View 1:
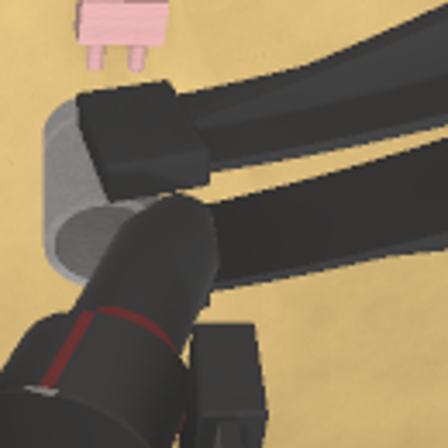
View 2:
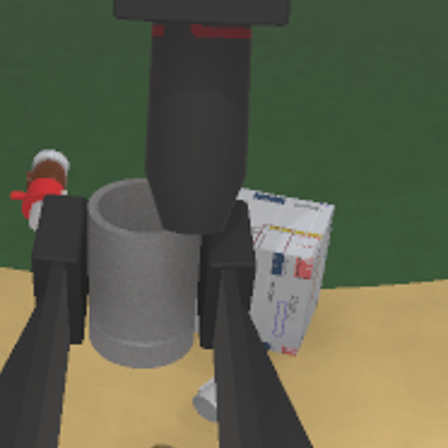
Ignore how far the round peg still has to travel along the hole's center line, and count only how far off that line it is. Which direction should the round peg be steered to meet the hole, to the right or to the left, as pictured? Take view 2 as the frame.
It should be steered to the left.
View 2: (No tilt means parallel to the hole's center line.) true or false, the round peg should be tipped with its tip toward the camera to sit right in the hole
false
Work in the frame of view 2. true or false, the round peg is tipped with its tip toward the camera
true
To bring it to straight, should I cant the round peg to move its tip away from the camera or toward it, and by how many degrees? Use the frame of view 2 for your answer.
Tip away from the camera, 22°
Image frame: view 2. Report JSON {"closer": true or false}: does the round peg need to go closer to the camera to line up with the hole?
{"closer": false}
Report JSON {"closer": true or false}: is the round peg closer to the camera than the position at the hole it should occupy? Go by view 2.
{"closer": true}
